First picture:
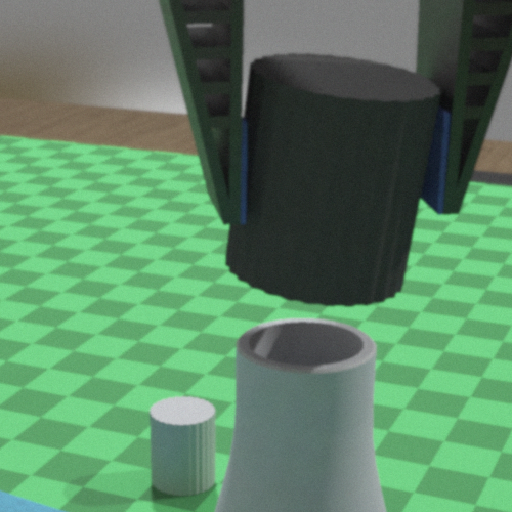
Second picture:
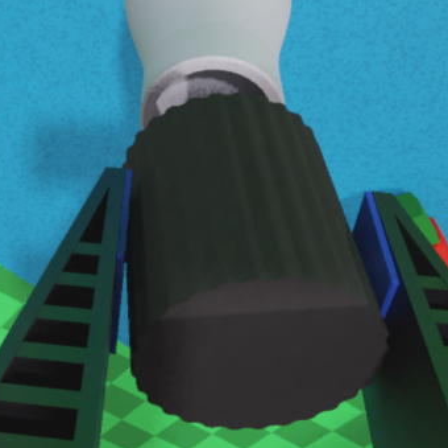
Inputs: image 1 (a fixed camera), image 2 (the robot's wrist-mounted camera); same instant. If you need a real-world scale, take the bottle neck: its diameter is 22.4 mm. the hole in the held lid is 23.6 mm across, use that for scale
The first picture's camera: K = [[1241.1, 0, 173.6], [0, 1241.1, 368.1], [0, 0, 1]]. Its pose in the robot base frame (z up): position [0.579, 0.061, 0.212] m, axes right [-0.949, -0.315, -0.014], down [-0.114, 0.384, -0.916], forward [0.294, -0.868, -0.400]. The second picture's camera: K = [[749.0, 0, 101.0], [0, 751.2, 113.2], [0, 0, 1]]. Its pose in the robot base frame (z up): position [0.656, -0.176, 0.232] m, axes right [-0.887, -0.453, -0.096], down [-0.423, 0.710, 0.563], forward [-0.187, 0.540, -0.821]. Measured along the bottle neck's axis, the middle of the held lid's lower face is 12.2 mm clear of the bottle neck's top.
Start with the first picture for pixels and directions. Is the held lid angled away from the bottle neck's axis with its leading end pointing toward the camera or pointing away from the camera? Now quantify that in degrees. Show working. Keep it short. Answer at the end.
If it were straight, the held lid would be seen about 71° from end-on
It's seen about 69° from end-on
Its tail end leans 71 - 69 = 2° toward the camera, so its leading end points away from the camera
=> Away, 2°

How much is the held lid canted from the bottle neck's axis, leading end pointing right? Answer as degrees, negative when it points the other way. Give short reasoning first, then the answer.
Leading end at (313, 270)
30 mm back along its center line: (344, 79)
If it were straight, that would be at (320, 76)
The difference has a component of 24.6 px right
At about 6.9 px/mm, that's 24.6 / 6.9 = 3.6 mm
Its tail end leans asin(3.6 / 30) = 7° that way, so its leading end points left
=> -7

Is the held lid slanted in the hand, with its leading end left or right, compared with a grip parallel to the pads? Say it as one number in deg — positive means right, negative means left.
-6

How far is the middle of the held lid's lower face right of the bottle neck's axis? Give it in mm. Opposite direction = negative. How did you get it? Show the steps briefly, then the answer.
Leading end at (313, 270), bottle neck at (305, 342)
Gap along the axis ≈ 12.2 mm
Pushed straight on, it lands at (311, 343)
Its miss has a component of 5.5 px right
Scale that way ≈ 6.28 px/mm
Offset = 5.5 / 6.28 = 0.9 mm
=> 0.9

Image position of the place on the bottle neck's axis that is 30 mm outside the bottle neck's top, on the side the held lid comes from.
(311, 158)

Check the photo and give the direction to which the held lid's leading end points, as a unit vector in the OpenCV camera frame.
[-0.10, 0.89, 0.44]

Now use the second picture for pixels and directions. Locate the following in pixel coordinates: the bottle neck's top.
(212, 120)

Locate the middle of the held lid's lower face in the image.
(220, 172)

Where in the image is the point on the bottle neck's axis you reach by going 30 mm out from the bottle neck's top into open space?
(218, 261)

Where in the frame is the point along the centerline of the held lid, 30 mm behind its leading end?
(257, 357)

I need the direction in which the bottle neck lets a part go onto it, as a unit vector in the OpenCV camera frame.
[0.10, -0.56, 0.82]

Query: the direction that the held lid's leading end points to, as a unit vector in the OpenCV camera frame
[-0.01, -0.61, 0.79]

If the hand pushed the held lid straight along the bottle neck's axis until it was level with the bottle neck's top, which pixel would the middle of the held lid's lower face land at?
(217, 122)

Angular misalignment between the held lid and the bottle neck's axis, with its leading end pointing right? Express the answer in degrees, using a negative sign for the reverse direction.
-6
